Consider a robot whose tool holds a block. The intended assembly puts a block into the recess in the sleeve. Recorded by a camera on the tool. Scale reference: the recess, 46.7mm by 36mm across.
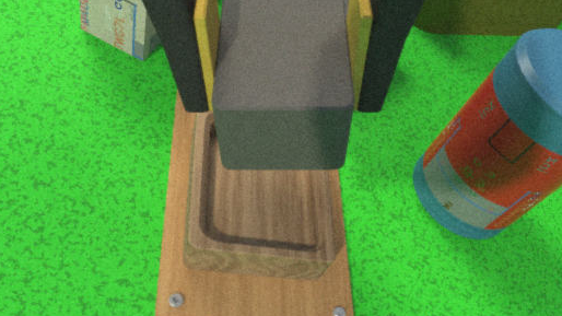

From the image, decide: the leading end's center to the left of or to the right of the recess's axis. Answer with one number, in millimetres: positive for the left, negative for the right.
2.6
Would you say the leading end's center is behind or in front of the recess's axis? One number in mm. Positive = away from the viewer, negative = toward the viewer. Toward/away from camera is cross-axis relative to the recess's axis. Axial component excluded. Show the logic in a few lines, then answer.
Leading end at (283, 112), recess at (264, 177)
Gap along the axis ≈ 22.8 mm
Pushed straight in, it lands at (263, 160)
Its miss has a component of 15.9 px away from the viewer
Scale that way ≈ 2.38 px/mm
Offset = 15.9 / 2.38 = 6.7 mm
Answer: 6.7
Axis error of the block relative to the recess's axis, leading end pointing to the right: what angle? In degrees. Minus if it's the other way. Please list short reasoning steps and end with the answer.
Leading end at (283, 112)
20 mm back along its center line: (283, 54)
If it were straight, that would be at (305, 58)
The difference has a component of 22.1 px to the left
At about 3.93 px/mm, that's 22.1 / 3.93 = 5.6 mm
Its tail end leans asin(5.6 / 20) = 16° that way, so its leading end points to the right
Answer: 16
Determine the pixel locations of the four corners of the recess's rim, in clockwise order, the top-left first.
(211, 113), (312, 131), (322, 247), (205, 234)
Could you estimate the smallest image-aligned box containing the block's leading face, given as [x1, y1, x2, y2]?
[223, 62, 343, 169]
